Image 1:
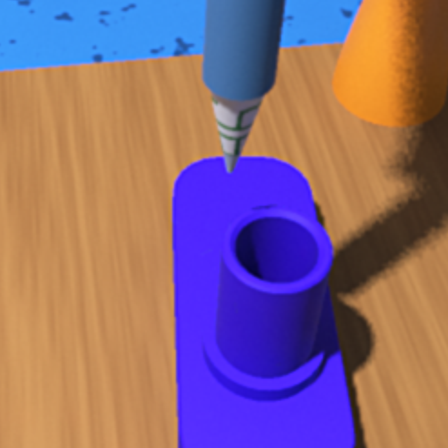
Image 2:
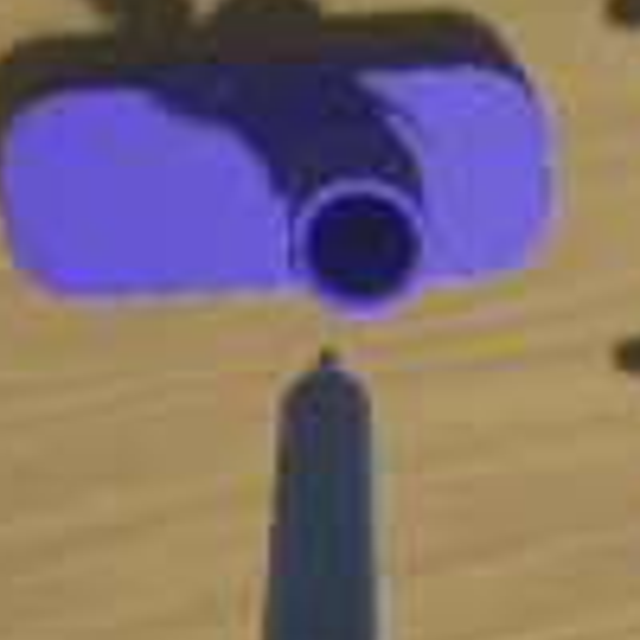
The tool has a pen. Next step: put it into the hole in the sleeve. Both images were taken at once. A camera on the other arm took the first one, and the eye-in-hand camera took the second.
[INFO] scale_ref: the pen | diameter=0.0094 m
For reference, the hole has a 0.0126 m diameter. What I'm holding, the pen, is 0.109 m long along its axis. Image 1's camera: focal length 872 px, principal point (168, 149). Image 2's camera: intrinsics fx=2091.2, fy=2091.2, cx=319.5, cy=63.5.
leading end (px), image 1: (230, 170)
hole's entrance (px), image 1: (277, 245)
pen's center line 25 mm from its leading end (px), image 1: (243, 26)
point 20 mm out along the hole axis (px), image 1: (291, 150)
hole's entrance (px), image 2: (360, 247)
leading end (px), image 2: (327, 349)
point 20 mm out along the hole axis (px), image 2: (364, 312)
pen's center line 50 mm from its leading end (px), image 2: (321, 568)
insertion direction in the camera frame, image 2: [-0.01, -0.25, 0.97]
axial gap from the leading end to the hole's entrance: 11.7 mm
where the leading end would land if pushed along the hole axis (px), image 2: (326, 310)
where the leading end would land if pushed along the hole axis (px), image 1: (225, 223)
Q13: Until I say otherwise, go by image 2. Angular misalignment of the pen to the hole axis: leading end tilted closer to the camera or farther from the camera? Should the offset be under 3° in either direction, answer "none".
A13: none
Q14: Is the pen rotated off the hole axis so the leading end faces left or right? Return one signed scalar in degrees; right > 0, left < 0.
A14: +1
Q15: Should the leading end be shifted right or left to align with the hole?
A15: right
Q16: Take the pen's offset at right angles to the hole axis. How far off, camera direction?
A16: 7.4 mm too far from the camera.
